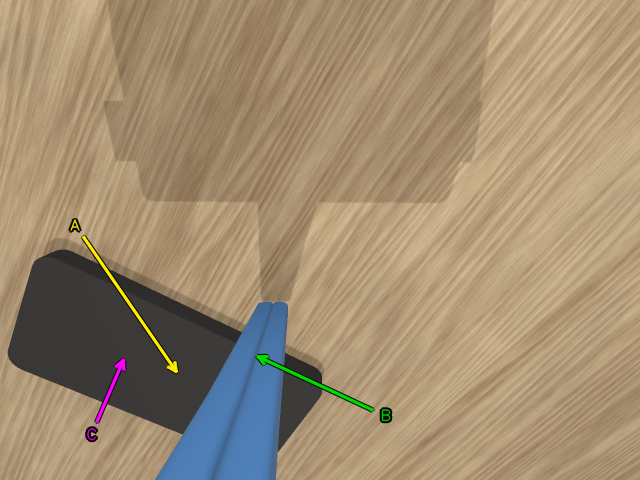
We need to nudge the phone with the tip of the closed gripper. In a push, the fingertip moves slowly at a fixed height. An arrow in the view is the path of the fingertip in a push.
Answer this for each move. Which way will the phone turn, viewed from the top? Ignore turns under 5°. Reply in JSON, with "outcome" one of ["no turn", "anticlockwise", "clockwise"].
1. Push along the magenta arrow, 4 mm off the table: {"outcome": "clockwise"}
